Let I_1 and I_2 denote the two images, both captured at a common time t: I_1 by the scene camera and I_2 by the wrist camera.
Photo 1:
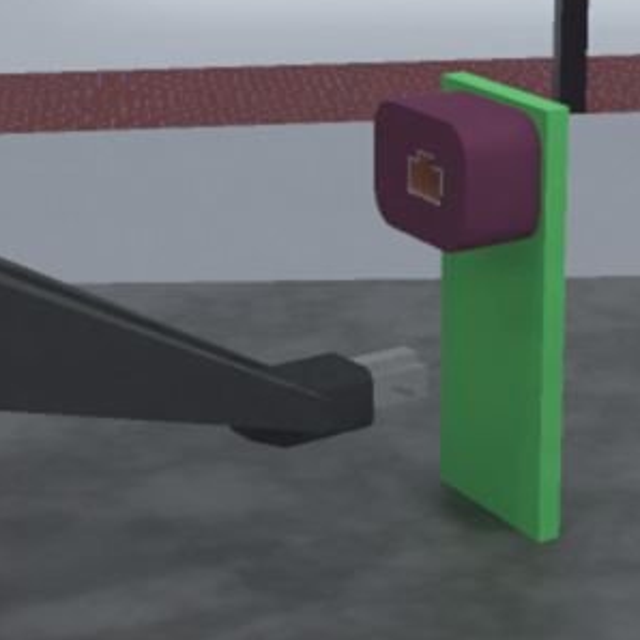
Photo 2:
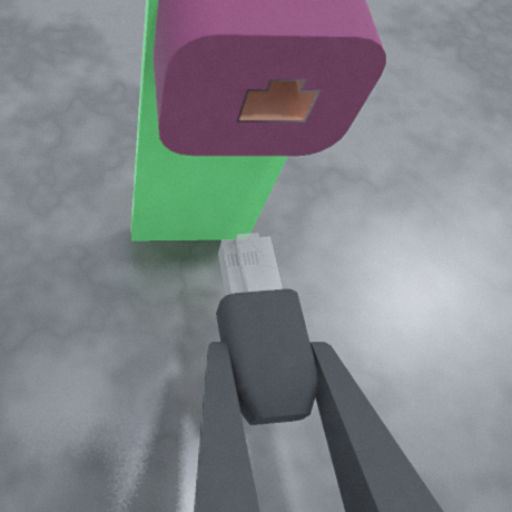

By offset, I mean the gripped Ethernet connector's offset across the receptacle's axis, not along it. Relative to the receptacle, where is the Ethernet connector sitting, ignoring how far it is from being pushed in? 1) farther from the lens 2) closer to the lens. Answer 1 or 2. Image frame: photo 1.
1
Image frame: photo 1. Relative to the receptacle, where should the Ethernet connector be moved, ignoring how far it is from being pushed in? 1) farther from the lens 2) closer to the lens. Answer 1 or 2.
2
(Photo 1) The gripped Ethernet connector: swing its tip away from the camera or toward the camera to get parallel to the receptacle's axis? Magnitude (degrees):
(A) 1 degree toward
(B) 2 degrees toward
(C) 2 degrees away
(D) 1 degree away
B
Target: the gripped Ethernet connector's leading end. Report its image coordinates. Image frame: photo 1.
(412, 373)
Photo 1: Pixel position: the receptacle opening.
(424, 180)
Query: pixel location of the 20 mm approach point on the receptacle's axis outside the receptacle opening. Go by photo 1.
(340, 194)
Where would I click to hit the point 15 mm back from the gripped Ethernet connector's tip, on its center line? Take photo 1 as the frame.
(352, 388)
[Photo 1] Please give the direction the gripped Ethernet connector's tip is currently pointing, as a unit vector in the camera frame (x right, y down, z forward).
[0.82, -0.15, 0.55]
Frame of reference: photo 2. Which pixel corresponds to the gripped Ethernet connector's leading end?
(243, 244)
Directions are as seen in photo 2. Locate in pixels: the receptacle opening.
(277, 106)
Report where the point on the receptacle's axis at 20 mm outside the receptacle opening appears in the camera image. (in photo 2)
(298, 202)
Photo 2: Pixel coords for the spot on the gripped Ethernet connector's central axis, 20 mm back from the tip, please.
(259, 322)
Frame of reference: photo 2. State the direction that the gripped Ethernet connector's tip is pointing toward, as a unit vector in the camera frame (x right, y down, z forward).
[-0.09, -0.89, 0.45]
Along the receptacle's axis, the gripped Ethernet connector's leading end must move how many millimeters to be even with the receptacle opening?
4.8 mm
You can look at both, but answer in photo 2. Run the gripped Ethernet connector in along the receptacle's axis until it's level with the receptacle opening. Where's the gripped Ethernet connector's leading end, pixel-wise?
(240, 227)
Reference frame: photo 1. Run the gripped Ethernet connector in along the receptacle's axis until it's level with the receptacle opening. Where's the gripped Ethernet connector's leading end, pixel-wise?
(431, 369)
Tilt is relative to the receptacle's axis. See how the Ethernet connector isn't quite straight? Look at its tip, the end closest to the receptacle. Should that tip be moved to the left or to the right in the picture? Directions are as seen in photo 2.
Right
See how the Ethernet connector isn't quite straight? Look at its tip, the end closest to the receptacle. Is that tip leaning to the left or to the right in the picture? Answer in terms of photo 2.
Left
